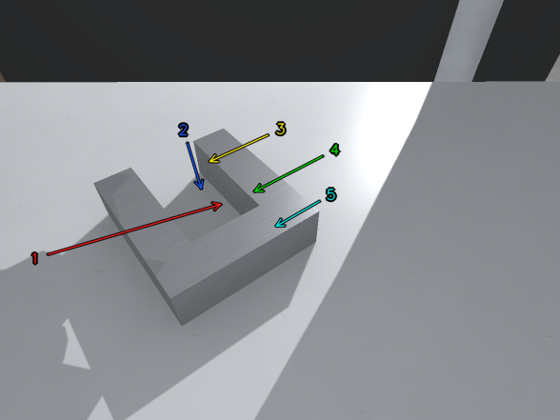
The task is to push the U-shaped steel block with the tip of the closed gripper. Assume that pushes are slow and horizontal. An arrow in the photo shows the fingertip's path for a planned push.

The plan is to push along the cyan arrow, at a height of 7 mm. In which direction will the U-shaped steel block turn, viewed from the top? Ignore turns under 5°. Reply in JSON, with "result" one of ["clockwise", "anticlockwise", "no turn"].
{"result": "clockwise"}
